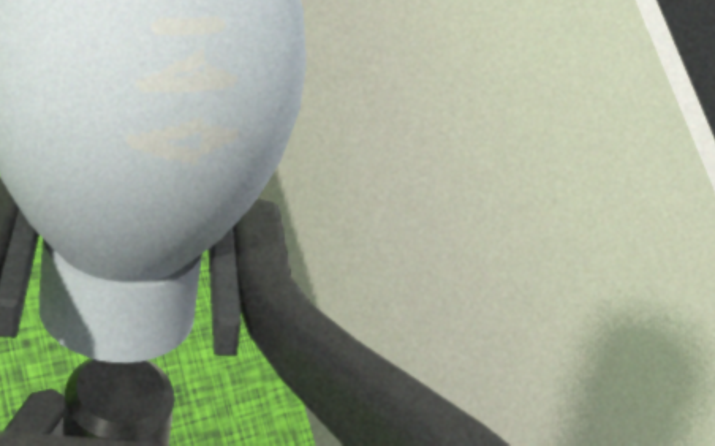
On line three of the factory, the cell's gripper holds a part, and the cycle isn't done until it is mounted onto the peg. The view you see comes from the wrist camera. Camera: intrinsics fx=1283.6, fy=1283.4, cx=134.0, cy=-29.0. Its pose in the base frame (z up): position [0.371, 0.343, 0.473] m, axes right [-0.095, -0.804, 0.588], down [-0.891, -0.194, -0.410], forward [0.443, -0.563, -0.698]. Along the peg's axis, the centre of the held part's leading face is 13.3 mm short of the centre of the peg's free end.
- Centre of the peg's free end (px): (120, 387)
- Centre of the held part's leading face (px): (116, 311)
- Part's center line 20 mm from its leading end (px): (130, 160)
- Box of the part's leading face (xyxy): [38, 263, 193, 364]
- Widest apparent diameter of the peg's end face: 88 px
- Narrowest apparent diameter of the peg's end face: 70 px
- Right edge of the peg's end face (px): (164, 391)
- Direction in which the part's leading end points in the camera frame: [-0.08, 0.91, 0.40]
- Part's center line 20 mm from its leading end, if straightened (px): (127, 175)
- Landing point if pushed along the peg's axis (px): (109, 391)
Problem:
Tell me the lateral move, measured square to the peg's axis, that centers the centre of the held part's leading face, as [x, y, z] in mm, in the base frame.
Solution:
[0.4, -1.4, 0.4]
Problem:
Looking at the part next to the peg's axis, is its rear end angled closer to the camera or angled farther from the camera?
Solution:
Farther
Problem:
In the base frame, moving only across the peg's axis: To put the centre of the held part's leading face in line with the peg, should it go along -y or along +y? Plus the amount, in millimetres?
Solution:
1.4 mm -y
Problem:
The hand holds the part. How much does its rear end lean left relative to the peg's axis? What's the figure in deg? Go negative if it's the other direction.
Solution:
0
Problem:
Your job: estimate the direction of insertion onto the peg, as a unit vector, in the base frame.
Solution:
[-0.52, -0.40, -0.75]
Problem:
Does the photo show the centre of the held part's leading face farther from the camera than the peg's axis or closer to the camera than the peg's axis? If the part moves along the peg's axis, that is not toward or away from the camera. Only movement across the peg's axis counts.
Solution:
Closer
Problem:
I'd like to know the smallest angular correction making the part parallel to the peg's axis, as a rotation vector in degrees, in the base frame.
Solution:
[-2, -6, 4]
